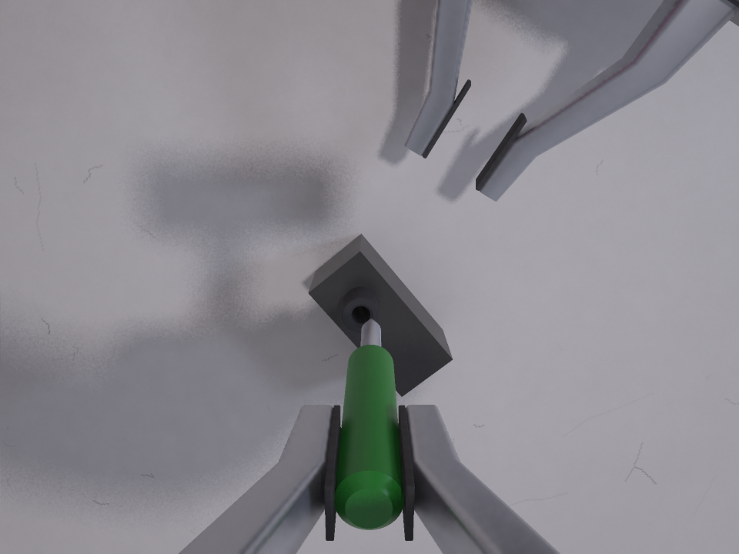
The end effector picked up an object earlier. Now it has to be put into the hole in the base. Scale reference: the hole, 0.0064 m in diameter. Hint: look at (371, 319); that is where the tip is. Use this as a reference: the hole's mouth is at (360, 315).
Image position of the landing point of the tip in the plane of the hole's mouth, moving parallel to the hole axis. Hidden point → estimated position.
(371, 307)

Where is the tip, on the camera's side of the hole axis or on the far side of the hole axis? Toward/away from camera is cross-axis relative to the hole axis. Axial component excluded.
Camera's side

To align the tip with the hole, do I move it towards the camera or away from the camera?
Away

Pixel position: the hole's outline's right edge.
(370, 316)

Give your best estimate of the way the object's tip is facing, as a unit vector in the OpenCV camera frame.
[0.01, -0.28, 0.96]

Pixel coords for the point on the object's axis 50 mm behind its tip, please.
(370, 397)

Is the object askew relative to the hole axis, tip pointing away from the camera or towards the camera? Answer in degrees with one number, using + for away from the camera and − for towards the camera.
0

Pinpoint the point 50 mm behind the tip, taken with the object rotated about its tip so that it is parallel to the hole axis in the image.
(371, 397)

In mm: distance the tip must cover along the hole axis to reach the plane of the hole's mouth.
12 mm

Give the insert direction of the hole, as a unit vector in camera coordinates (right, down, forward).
[0.00, -0.28, 0.96]
